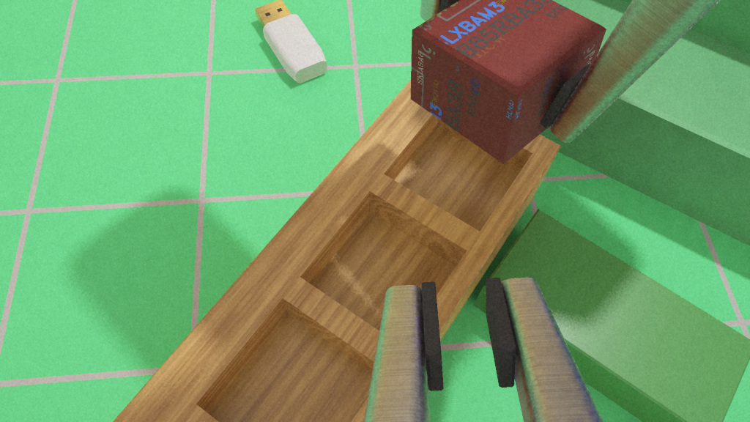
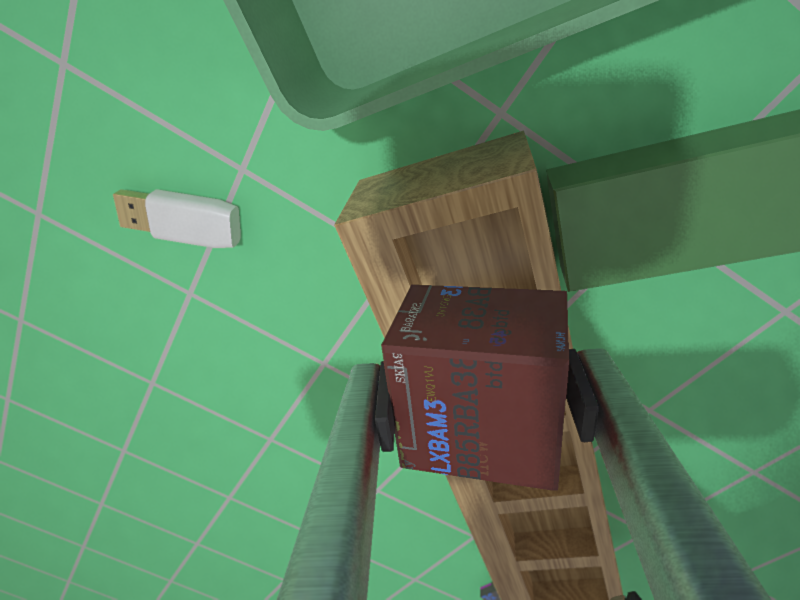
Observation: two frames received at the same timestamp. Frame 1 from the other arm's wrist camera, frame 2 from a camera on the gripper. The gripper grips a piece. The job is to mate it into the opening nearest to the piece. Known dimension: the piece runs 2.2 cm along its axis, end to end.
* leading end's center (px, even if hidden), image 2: [487, 347]
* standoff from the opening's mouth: 30.7 mm
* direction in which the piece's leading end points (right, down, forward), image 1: [0.03, 0.59, 0.81]

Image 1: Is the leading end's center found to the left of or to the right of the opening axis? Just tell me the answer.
right

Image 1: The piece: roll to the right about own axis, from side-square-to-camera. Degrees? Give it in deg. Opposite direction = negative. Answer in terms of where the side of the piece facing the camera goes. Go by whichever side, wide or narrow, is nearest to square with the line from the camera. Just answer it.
-33.3
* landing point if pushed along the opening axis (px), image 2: [484, 272]

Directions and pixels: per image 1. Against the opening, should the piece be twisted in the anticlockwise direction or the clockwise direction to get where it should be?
anticlockwise

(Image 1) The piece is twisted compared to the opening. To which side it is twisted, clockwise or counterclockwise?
Clockwise

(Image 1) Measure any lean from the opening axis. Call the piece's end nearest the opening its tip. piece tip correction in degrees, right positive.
-5.9

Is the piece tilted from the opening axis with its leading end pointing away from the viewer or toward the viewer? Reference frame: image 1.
toward
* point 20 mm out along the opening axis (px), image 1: [471, 121]
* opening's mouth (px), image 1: [459, 163]

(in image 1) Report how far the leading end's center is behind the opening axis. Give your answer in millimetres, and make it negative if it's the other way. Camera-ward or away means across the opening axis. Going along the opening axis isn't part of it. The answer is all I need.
-0.7

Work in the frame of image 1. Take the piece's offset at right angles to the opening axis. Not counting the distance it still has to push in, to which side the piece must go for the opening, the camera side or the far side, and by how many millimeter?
To the far side, 0.7 mm.
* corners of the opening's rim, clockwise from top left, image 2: [392, 239], [517, 207], [542, 314], [429, 336]
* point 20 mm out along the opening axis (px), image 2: [468, 322]
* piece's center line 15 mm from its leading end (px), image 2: [477, 395]
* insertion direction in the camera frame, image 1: [-0.03, 0.48, 0.88]
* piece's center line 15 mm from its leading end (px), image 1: [504, 52]
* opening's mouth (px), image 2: [469, 277]
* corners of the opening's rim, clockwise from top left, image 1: [441, 103], [532, 153], [479, 231], [383, 173]
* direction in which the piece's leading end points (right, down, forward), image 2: [0.26, -0.51, 0.82]
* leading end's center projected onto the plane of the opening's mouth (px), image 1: [472, 169]
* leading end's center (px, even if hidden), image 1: [495, 102]
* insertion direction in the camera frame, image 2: [0.12, -0.54, 0.83]

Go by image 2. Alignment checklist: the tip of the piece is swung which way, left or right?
right

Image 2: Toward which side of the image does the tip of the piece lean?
Right
